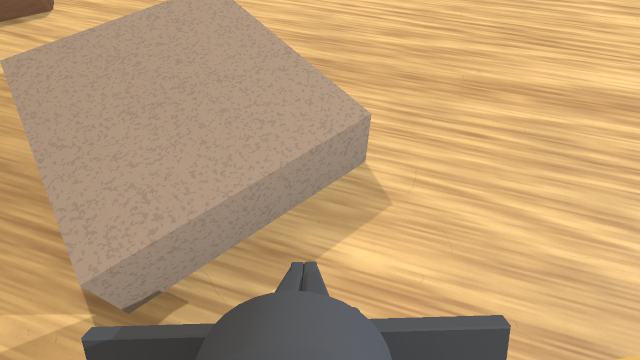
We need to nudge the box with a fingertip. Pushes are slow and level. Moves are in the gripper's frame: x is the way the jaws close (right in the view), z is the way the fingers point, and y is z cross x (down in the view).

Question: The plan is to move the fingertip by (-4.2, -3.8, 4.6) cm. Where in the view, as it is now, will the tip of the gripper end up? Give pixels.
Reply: (228, 167)

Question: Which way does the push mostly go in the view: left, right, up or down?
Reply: up

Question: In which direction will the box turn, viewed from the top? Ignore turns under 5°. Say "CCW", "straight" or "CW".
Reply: straight

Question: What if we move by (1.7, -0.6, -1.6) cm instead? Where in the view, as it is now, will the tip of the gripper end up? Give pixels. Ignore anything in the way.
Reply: (343, 276)

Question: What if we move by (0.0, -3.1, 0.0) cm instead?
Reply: (301, 205)

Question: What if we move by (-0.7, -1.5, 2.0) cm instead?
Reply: (290, 223)

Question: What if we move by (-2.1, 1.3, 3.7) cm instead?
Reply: (271, 258)

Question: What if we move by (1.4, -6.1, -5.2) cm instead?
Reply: (337, 164)

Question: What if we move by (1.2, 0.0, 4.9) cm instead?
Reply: (328, 226)
